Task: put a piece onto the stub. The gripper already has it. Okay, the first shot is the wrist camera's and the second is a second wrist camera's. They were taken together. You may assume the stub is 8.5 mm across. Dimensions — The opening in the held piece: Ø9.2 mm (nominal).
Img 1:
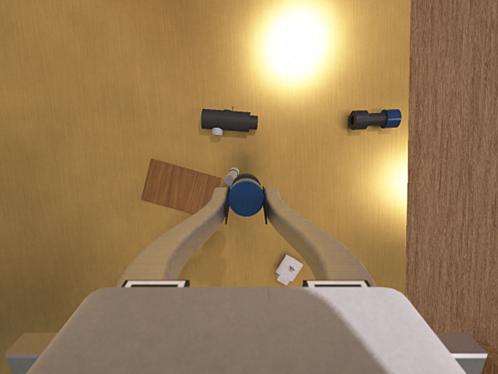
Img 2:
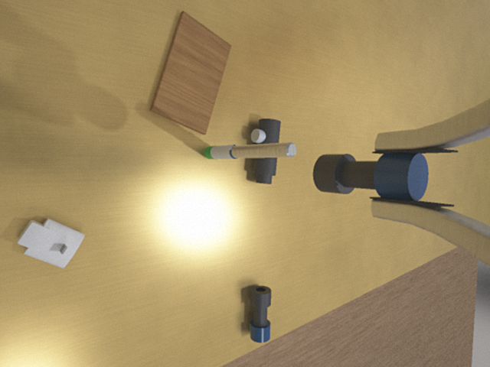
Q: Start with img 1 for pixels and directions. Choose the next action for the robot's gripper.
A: Shift the piece 12.3 mm left and 1.5 mm up in the image. Then slide it straight on.
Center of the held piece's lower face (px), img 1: [246, 187]
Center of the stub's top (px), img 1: [229, 181]
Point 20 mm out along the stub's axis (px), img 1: [227, 184]
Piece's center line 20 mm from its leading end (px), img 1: [246, 192]
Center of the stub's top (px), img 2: [292, 149]
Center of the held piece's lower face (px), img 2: [324, 173]
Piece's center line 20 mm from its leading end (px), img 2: [361, 174]
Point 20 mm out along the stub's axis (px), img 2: [321, 148]
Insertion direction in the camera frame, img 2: [-0.62, -0.06, 0.79]
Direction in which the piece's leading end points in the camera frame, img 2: [-0.62, -0.06, 0.79]
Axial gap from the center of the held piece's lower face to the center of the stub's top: 23.8 mm
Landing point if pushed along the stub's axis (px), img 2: [289, 171]
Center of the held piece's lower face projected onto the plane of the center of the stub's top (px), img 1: [246, 183]
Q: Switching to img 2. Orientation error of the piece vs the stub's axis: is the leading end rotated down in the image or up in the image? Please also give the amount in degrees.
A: 0 degrees
